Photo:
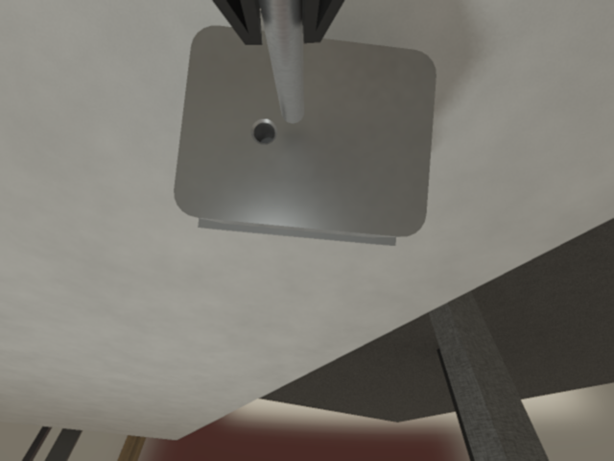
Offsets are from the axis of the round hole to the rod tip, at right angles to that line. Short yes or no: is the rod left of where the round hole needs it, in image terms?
No
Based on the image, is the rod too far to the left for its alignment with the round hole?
No
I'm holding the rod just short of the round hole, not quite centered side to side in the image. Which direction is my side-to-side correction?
Leftward.
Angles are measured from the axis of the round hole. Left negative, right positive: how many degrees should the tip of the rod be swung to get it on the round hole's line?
-2.5°
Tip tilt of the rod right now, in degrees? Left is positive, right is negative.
-2.5°
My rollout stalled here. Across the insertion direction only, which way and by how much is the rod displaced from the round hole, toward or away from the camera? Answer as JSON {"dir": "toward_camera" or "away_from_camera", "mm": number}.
{"dir": "away_from_camera", "mm": 0.6}
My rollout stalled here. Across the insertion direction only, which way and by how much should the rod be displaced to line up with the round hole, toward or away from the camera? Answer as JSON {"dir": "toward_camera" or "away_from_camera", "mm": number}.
{"dir": "toward_camera", "mm": 0.6}
